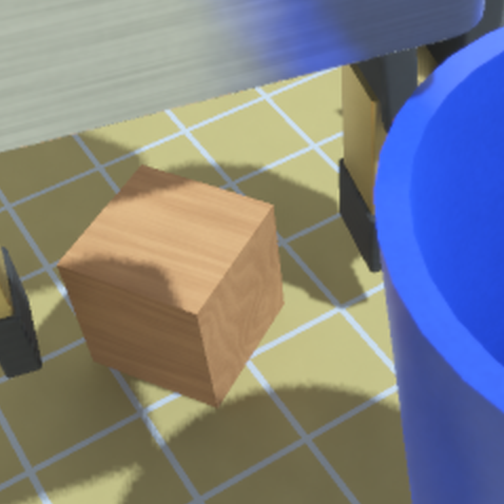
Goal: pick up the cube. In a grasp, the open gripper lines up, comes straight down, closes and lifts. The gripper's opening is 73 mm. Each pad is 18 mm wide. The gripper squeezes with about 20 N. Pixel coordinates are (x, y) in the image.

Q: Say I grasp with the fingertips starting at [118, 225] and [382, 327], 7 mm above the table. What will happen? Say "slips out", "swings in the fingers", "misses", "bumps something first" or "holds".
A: holds
